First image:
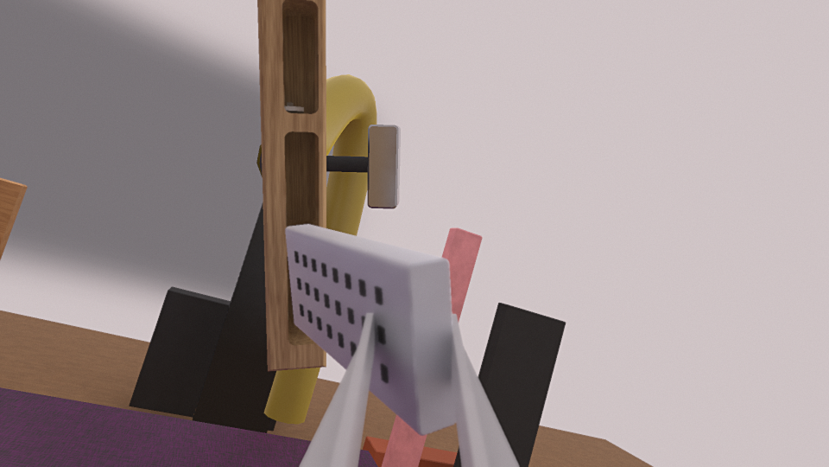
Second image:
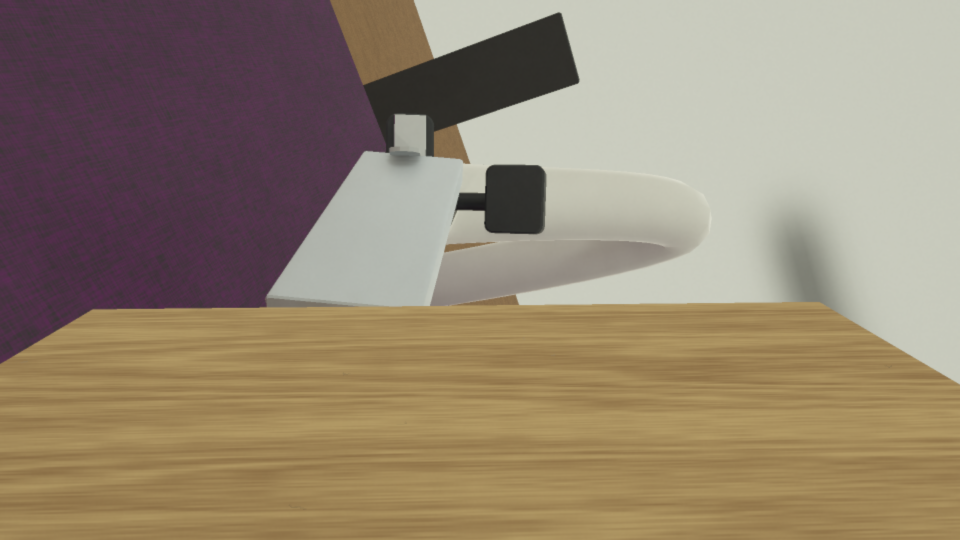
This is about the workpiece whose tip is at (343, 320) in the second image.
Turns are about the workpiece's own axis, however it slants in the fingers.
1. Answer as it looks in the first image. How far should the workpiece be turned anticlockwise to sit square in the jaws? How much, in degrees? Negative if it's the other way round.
-5
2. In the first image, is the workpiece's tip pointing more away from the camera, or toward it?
away
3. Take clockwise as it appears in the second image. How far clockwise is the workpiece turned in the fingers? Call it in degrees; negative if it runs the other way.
5
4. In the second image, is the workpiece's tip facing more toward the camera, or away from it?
toward
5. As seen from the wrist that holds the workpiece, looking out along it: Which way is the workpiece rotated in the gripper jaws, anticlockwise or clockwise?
anticlockwise
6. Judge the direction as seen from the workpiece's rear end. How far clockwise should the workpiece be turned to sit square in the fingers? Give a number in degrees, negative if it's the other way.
5
